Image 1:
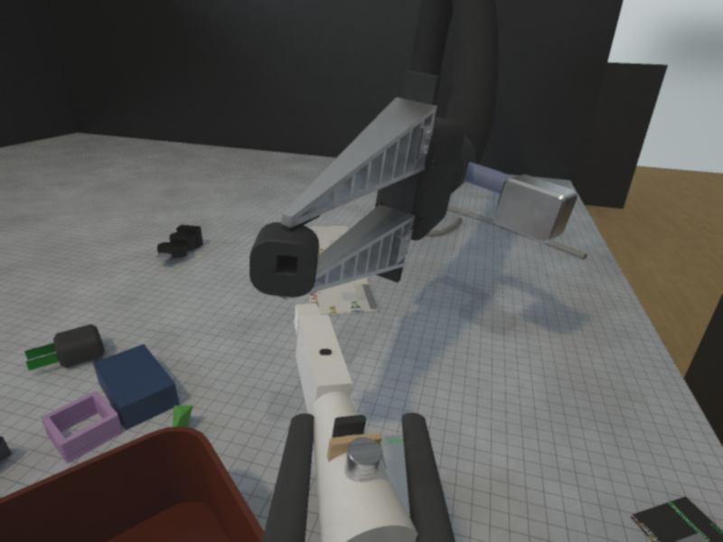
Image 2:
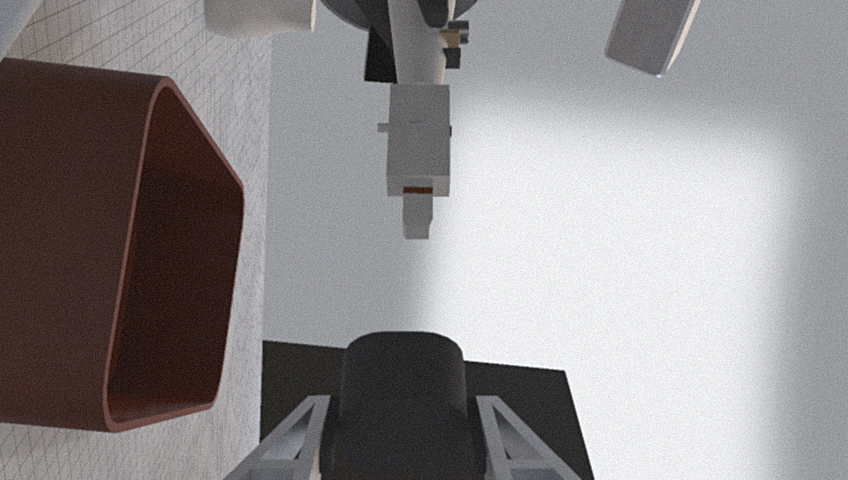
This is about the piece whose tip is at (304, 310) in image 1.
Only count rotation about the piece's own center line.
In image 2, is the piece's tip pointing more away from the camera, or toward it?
Toward
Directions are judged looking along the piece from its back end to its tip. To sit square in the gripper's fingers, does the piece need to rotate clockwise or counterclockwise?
Counterclockwise
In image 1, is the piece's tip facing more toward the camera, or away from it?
Away
